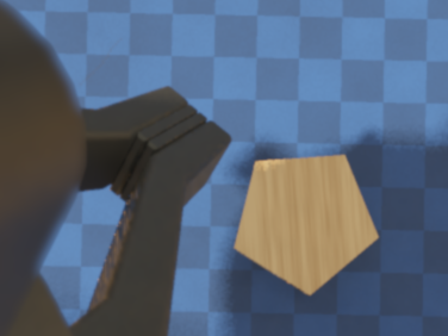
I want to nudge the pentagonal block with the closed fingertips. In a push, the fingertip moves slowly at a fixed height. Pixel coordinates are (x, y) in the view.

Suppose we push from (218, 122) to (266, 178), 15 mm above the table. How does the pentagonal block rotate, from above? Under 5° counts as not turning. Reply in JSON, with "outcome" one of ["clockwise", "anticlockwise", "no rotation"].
{"outcome": "no rotation"}
